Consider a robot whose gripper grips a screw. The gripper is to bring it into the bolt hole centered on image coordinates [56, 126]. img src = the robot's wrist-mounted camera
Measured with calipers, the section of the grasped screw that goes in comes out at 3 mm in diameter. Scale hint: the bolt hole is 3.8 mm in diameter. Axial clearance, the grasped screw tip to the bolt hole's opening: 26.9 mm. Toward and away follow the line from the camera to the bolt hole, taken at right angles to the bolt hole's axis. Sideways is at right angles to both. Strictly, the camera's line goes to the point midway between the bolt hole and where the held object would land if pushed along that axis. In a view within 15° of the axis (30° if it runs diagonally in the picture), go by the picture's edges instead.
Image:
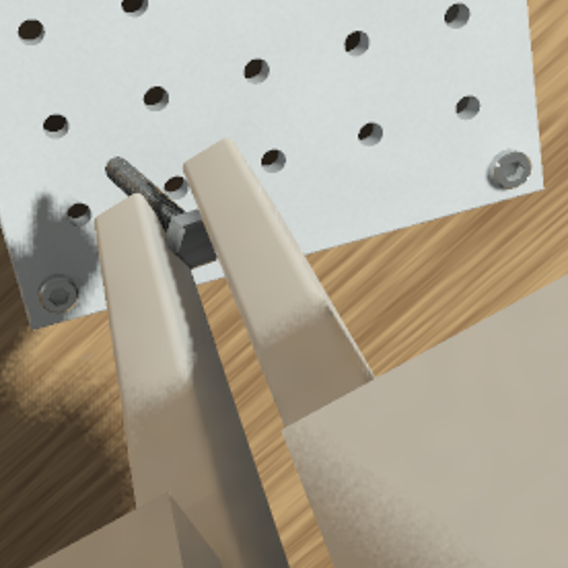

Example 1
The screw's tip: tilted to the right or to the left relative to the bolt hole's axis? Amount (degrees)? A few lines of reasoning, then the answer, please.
Tip at [116, 168]
20 mm back along its center line: [178, 224]
If it were straight, that would be at [150, 233]
The difference has a component of 29.6 px to the right
At about 10.01 px/mm, that's 29.6 / 10.01 = 3.0 mm
Its tail end leans asin(3.0 / 20) = 9° that way, so its tip points to the left
=> Left, 9°
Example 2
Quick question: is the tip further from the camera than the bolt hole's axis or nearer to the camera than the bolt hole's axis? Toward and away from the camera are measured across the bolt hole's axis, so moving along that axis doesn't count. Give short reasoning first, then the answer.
Tip at [116, 168], bolt hole at [56, 126]
Gap along the axis ≈ 26.9 mm
Pushed straight in, it lands at [84, 106]
Its miss has a component of 6.5 px nearer to the camera
Scale that way ≈ 6.65 px/mm
Offset = 6.5 / 6.65 = 1.0 mm
=> Nearer
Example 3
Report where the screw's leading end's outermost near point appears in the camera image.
[111, 157]
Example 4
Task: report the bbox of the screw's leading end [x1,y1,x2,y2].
[104, 156, 127, 179]
